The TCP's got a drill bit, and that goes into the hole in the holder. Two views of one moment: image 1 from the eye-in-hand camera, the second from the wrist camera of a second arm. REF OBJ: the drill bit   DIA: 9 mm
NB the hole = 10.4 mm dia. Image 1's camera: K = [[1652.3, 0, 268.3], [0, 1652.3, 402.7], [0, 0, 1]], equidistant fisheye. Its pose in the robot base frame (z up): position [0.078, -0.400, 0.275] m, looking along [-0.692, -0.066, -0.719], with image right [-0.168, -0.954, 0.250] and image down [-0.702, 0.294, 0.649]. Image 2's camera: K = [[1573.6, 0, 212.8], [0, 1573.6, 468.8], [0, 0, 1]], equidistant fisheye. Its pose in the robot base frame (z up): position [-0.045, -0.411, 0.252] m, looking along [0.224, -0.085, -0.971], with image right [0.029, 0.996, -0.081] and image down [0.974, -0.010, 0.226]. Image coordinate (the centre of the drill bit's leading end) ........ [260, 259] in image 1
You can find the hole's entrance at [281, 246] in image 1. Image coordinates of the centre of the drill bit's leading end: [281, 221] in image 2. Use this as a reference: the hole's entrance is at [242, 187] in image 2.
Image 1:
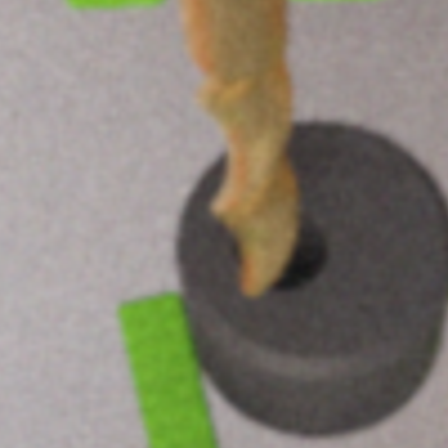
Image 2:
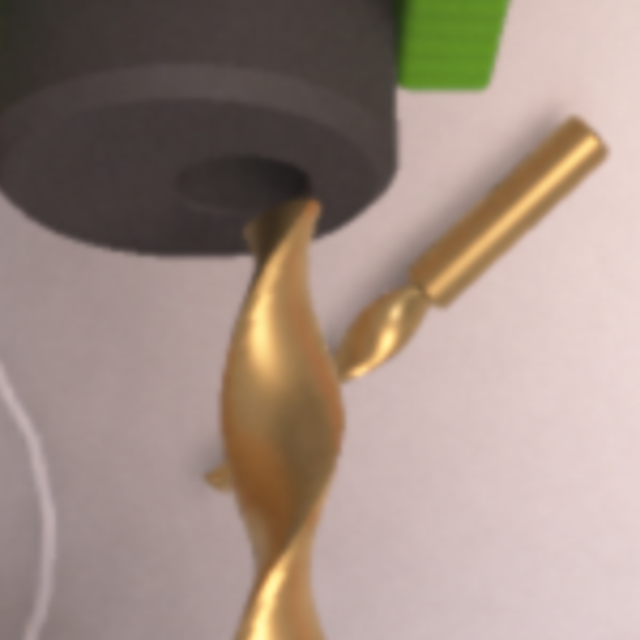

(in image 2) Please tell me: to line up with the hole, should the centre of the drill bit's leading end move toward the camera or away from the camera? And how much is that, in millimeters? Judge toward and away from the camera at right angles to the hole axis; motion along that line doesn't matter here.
away, 3 mm
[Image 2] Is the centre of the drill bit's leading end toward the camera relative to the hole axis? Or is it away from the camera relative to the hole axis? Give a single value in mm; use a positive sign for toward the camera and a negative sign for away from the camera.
+3
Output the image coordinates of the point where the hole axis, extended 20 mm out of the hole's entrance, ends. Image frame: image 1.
[277, 167]
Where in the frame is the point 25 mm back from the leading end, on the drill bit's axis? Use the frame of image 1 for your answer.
[249, 152]
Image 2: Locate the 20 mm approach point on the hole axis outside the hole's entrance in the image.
[240, 436]
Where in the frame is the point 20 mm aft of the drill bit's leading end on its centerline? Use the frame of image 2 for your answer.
[282, 482]
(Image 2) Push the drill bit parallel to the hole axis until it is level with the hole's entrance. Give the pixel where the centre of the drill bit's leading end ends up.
[280, 172]
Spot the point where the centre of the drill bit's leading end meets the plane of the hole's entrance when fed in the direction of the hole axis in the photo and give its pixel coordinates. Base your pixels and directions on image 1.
[262, 273]
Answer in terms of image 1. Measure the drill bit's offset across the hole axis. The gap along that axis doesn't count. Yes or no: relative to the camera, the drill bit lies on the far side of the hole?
No
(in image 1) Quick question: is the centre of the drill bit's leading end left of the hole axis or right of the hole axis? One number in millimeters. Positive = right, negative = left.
-2
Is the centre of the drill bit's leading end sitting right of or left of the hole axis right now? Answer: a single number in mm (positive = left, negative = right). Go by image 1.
+2
